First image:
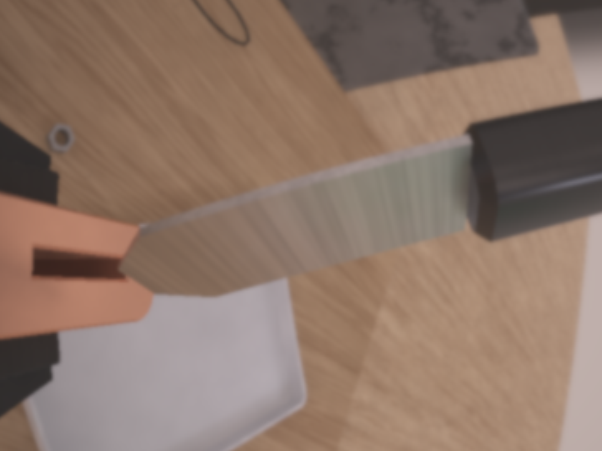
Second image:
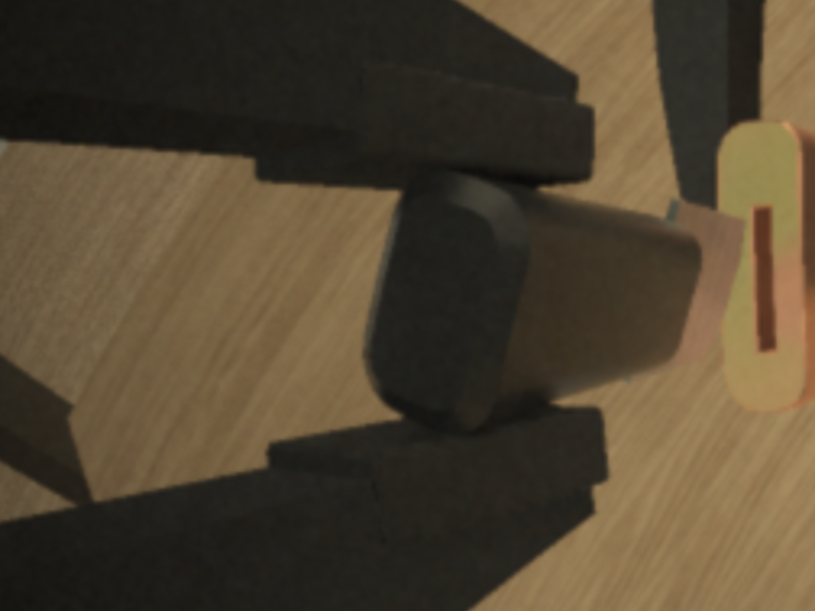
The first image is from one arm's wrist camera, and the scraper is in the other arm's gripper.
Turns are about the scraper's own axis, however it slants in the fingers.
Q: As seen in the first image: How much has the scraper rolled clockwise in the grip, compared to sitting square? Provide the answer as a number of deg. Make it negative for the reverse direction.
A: 19.8

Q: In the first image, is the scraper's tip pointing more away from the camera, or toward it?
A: Away
